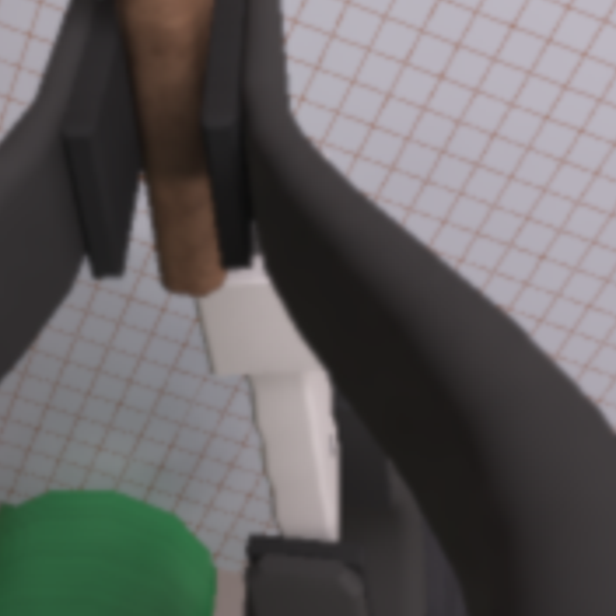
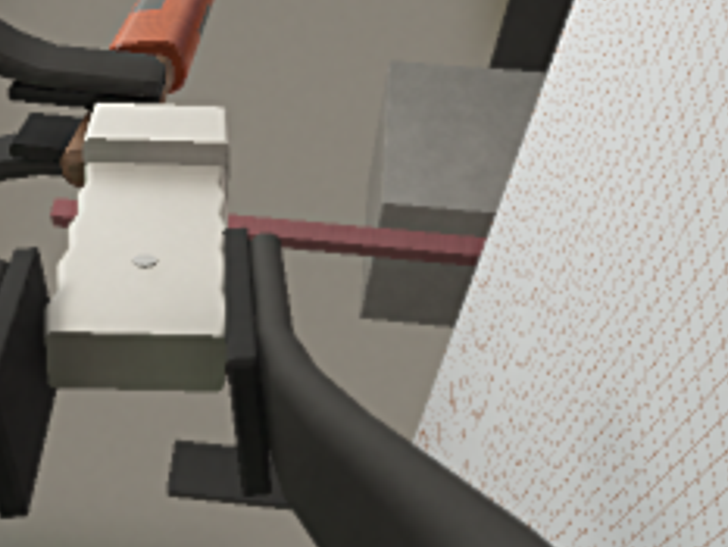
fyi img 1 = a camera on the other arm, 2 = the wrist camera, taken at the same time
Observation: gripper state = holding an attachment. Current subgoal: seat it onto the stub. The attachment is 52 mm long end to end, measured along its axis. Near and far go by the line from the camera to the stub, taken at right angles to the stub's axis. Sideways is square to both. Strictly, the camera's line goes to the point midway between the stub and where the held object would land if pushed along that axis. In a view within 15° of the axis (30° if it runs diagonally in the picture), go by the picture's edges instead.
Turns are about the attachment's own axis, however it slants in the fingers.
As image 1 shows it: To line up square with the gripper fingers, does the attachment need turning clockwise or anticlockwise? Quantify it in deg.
8° clockwise
